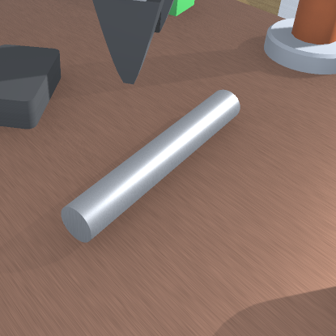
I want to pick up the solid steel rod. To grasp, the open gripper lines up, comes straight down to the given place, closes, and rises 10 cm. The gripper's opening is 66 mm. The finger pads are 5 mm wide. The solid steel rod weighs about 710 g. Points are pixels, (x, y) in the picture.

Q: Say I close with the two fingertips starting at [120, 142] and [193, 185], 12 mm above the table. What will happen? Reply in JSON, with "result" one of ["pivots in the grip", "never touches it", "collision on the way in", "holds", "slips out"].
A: {"result": "holds"}
